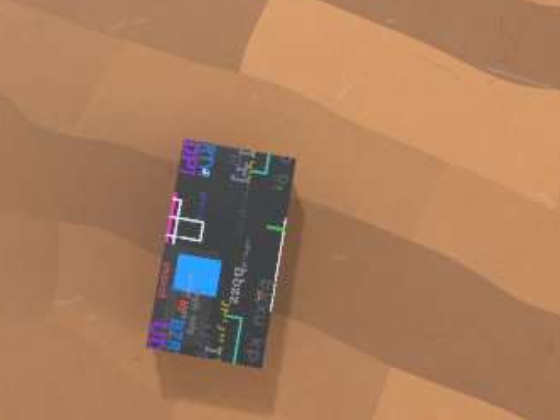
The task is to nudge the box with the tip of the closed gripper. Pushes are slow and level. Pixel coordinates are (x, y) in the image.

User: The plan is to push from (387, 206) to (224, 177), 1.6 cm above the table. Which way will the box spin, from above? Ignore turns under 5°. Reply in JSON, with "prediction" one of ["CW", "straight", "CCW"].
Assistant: {"prediction": "CCW"}
